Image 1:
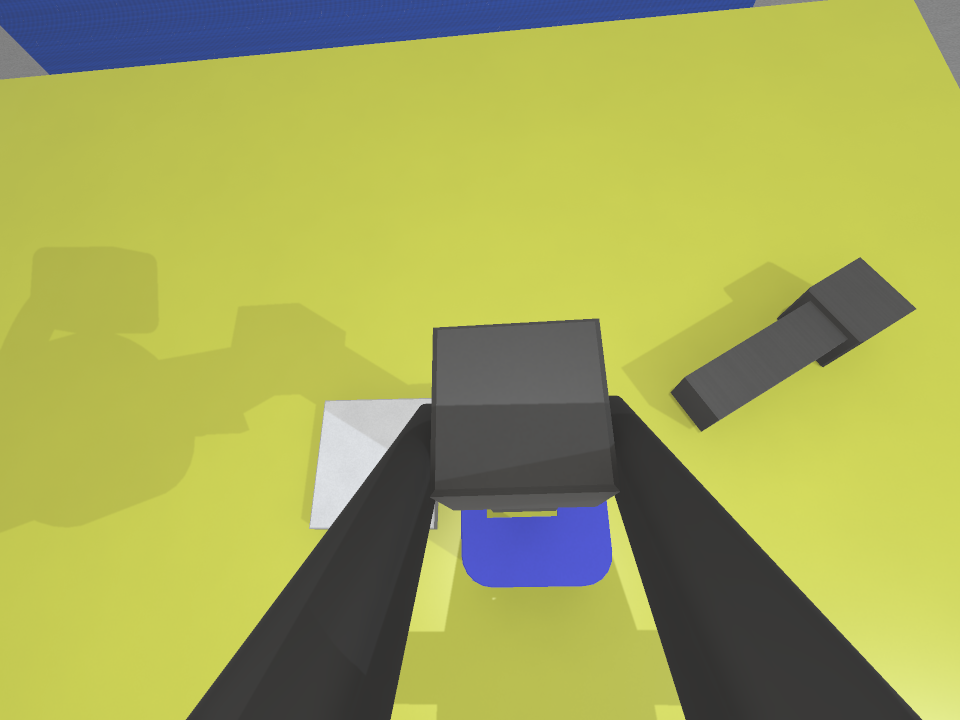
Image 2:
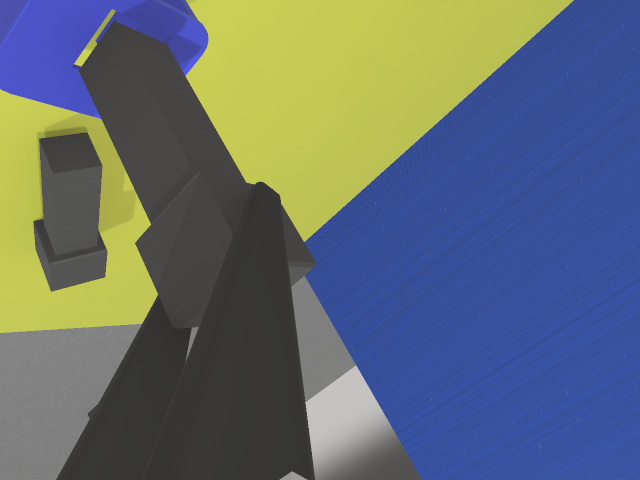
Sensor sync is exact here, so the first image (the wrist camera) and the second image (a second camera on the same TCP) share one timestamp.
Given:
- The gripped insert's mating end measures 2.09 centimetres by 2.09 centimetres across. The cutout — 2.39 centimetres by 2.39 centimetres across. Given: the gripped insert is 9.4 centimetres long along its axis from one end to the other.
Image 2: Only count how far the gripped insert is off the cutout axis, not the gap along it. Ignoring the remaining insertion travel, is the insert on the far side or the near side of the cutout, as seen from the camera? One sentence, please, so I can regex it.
It is on the far side.
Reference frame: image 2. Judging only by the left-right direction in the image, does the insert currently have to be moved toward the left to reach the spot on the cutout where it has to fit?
No
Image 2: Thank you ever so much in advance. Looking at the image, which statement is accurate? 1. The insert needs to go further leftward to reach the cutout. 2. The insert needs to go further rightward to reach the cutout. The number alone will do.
2
